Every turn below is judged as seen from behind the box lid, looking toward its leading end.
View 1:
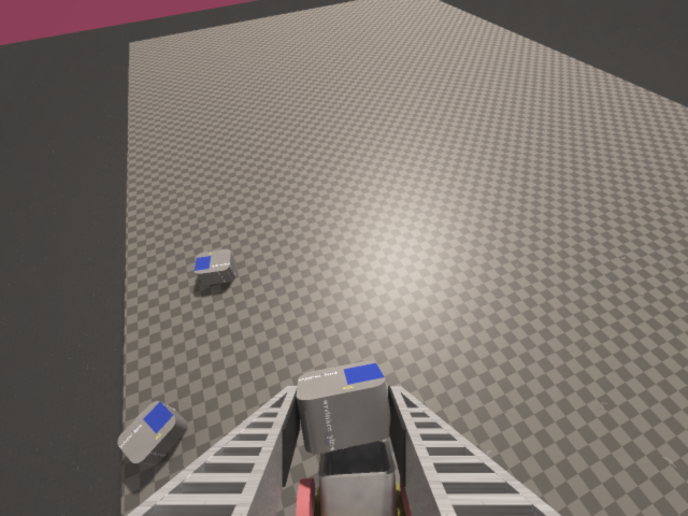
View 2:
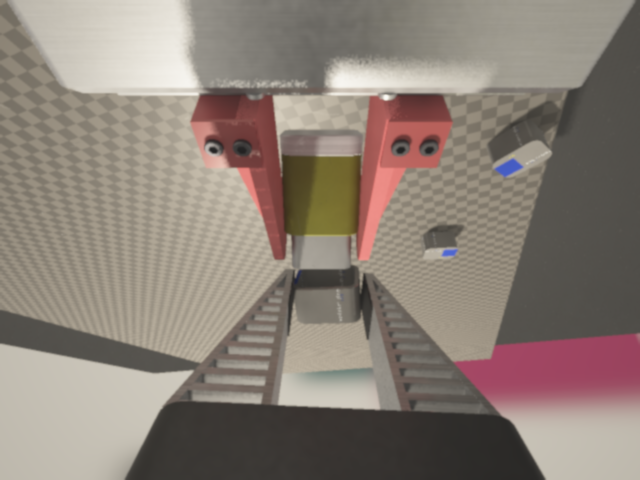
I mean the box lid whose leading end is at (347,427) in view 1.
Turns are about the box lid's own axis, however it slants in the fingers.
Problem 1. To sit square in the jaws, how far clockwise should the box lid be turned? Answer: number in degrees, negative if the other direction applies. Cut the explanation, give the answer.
6
